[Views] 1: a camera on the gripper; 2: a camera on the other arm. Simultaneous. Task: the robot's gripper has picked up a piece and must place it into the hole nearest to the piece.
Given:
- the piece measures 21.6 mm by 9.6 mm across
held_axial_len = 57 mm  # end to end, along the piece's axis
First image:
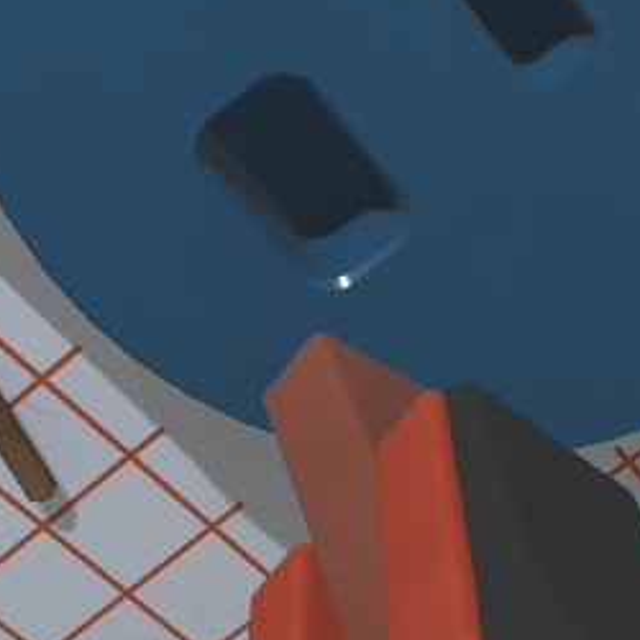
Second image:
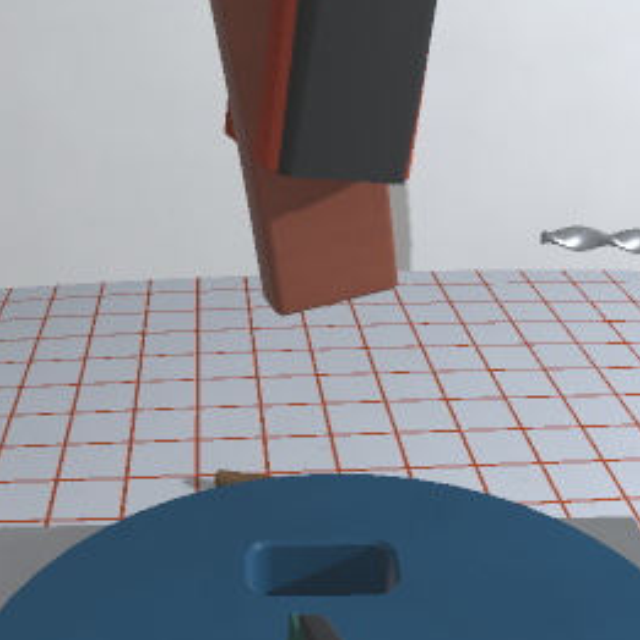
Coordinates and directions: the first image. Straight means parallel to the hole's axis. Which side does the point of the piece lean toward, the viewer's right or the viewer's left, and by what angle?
The viewer's left, 6°

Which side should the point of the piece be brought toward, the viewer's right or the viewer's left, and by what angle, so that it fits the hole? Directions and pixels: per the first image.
The viewer's right, 6°

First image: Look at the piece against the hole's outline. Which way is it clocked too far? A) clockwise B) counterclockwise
B

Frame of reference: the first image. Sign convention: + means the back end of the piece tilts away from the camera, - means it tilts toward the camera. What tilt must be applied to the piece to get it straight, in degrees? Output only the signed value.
-5

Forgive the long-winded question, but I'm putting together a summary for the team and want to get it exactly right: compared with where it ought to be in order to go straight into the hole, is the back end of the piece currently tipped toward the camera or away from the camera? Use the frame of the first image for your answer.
Away

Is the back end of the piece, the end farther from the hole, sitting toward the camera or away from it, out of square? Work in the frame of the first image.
Away from it

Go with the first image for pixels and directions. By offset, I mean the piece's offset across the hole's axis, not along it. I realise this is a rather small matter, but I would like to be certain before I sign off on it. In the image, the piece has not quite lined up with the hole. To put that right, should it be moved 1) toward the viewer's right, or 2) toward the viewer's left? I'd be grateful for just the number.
2
